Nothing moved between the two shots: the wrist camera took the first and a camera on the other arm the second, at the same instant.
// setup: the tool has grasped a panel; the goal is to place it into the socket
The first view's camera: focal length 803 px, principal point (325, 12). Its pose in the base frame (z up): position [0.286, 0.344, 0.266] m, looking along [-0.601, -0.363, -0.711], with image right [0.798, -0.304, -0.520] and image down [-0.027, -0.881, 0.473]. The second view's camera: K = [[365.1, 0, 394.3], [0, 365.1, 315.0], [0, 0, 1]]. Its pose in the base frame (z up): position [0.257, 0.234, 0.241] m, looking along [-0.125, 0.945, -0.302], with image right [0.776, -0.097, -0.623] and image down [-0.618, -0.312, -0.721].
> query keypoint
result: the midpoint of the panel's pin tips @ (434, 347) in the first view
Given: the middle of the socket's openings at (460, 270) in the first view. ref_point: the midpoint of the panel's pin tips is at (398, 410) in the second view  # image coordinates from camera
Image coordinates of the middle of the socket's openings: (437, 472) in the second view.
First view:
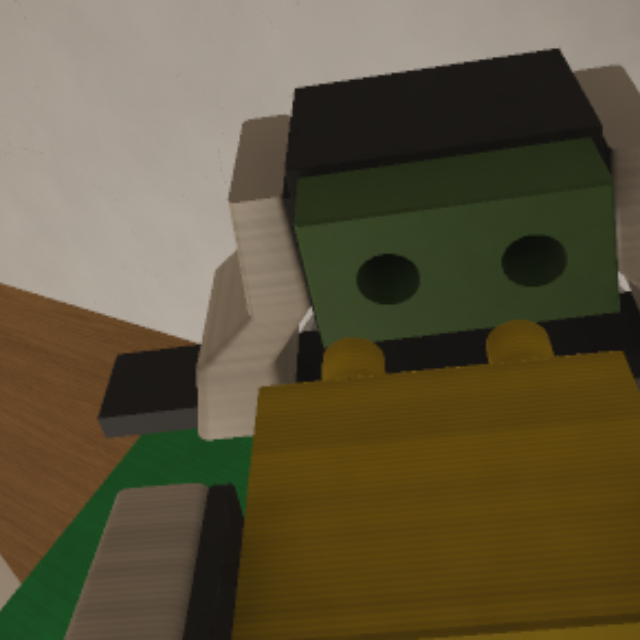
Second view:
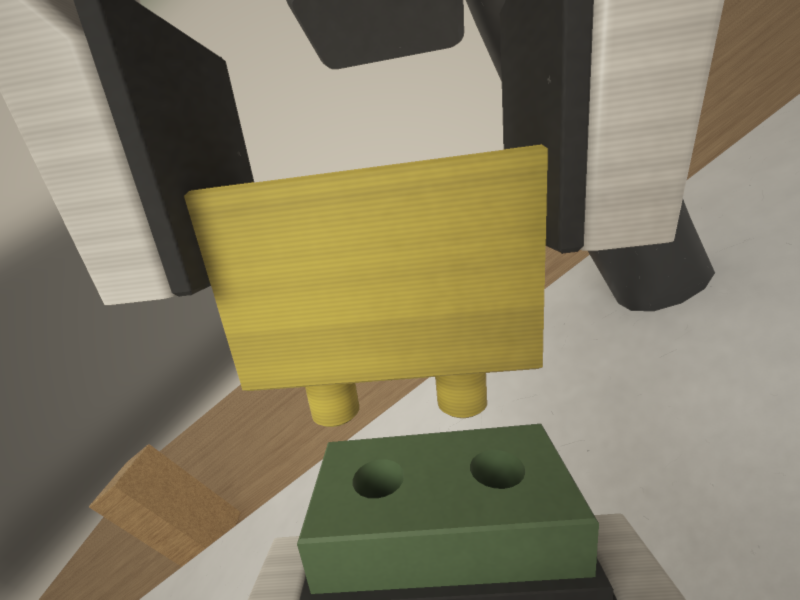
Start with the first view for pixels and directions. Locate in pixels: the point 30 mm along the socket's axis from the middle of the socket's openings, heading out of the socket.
(506, 512)
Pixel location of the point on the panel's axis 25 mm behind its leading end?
(469, 598)
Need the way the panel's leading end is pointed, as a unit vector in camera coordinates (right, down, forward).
[0.01, -0.40, 0.91]
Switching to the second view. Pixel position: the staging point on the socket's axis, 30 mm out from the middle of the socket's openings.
(415, 273)
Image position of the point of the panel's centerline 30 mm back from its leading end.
(367, 179)
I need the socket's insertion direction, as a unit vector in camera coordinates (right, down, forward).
[0.13, 0.94, 0.32]
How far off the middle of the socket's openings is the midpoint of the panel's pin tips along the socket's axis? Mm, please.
11 mm
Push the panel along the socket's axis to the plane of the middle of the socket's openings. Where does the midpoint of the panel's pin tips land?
(407, 475)
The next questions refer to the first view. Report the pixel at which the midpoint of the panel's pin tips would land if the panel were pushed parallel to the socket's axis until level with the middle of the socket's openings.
(424, 275)
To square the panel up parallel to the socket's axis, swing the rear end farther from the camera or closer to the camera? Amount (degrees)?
closer, 1°
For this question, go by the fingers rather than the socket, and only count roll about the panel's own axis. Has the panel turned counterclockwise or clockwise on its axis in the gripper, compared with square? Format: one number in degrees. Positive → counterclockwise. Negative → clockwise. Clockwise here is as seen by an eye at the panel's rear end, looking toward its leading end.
0
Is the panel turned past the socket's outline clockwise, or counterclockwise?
clockwise
